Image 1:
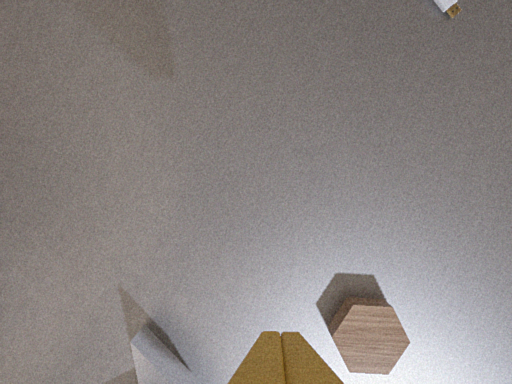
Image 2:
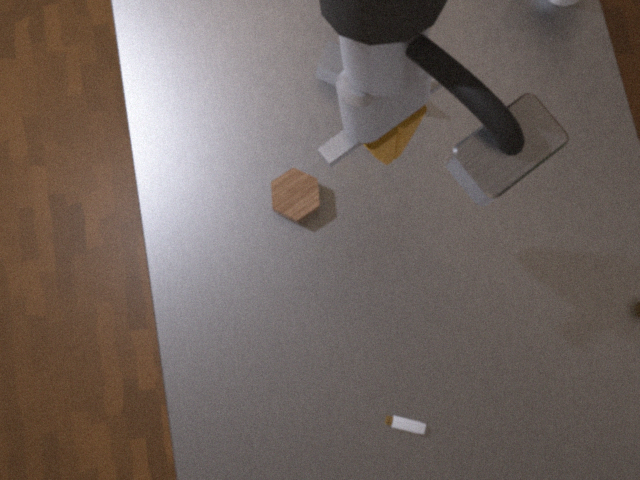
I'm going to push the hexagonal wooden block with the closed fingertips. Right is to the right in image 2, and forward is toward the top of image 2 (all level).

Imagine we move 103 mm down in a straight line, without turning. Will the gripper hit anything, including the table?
No.
